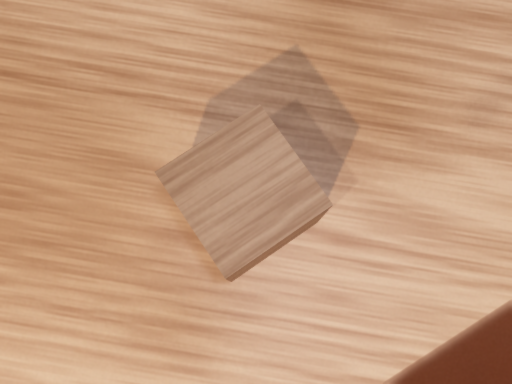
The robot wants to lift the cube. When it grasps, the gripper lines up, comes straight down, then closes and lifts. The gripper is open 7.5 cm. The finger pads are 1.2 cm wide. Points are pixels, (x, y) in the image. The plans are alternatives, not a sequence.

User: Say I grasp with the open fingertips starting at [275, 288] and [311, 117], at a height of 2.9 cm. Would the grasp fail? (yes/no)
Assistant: yes

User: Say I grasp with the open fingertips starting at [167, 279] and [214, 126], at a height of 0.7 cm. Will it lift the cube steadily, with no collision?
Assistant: No.

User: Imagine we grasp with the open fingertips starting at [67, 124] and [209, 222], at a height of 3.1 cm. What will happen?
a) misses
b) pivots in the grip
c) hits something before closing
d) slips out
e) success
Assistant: c

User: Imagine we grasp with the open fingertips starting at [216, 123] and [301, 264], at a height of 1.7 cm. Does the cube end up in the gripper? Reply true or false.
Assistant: true

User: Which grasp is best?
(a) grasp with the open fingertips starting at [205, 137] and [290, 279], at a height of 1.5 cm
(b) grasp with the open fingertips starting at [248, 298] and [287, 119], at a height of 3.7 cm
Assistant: (a)

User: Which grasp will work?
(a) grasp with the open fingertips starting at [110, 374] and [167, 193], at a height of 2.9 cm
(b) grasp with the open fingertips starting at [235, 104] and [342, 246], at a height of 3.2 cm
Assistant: (b)

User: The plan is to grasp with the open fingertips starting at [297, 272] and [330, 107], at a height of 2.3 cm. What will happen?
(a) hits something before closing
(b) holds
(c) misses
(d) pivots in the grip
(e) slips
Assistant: e

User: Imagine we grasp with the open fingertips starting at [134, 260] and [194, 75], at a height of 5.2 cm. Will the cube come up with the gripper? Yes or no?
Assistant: No
